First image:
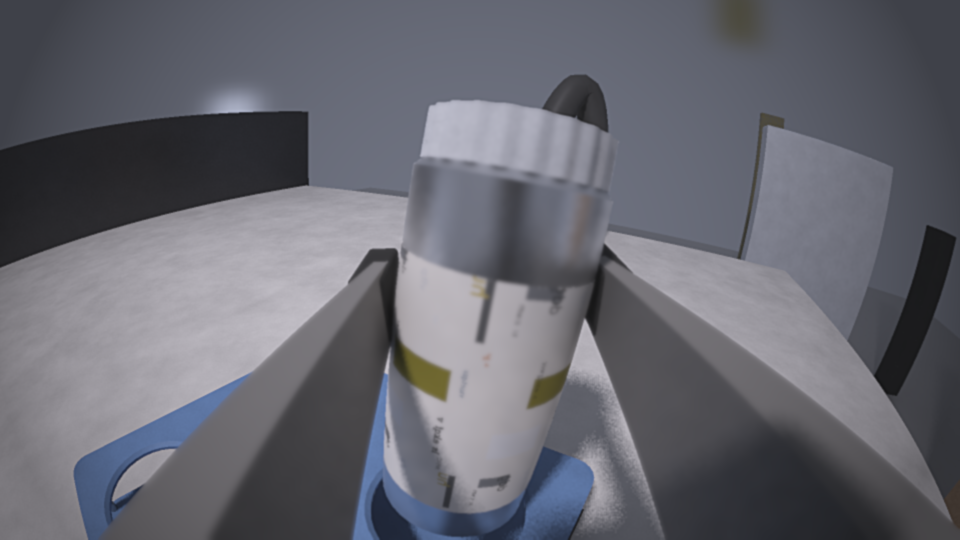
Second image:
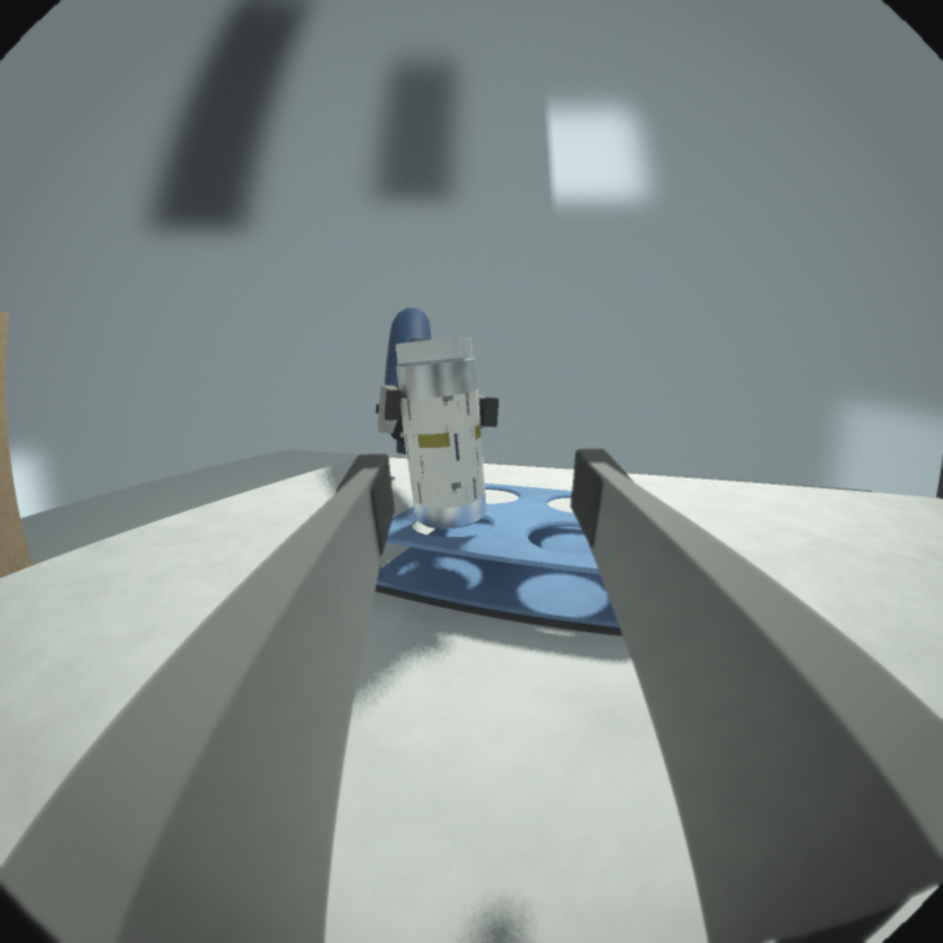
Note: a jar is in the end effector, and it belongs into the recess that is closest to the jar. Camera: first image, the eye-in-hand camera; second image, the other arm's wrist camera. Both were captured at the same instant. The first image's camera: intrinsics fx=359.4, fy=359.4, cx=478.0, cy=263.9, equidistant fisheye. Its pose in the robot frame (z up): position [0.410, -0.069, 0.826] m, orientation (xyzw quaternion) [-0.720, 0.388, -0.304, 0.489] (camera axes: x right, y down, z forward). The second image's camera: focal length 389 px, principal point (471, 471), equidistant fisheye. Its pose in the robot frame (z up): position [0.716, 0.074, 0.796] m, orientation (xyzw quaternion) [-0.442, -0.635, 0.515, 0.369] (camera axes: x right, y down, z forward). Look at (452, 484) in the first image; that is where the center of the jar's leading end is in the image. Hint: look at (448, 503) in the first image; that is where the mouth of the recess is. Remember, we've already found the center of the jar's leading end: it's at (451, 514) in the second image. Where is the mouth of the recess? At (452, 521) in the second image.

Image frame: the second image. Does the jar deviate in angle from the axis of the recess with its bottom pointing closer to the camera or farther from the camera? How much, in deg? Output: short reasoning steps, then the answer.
If it were straight, the jar would be seen about 72° from end-on
It's seen about 66° from end-on
Its tail end leans 72 - 66 = 6° closer to the camera, so its bottom points farther from the camera
Answer: 6° farther
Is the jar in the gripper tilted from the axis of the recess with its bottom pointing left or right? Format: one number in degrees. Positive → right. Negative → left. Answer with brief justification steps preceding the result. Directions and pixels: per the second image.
Bottom at (451, 514)
50 mm back along its center line: (443, 445)
If it were straight, that would be at (451, 443)
The difference has a component of 7.5 px left
At about 1.51 px/mm, that's 7.5 / 1.51 = 5.0 mm
Its tail end leans asin(5.0 / 50) = 6° that way, so its bottom points right
Answer: 6
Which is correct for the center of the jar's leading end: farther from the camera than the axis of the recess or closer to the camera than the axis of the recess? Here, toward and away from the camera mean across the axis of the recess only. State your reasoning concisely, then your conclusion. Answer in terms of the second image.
The second image: bottom at (451, 514), recess at (452, 521)
The first image: bottom at (452, 484), recess at (448, 503)
Let g be the gap along the axis, d the offset away from the second image's camera, and s the offset to the right in the second image
s ≈ -0.6 mm
In the second image it looks 5.1 mm out along the axis: 0.95 g + 0.32 d = 5.1
In the first image it looks 7.4 mm out along the axis: 0.53 g - 0.83 d + 0.17 s = 7.4
Solving: g = 6.9 mm, d = -4.6 mm
Answer: Closer
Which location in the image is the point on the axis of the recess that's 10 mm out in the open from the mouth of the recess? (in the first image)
(448, 489)
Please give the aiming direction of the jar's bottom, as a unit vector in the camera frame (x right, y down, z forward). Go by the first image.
[-0.17, 0.96, 0.24]
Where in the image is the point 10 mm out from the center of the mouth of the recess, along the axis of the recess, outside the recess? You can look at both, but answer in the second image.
(452, 508)
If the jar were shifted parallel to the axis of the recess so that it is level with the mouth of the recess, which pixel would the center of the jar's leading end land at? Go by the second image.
(451, 524)
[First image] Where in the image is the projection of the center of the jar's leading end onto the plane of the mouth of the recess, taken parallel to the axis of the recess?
(452, 494)
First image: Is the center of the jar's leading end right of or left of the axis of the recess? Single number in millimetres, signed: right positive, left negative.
1.5
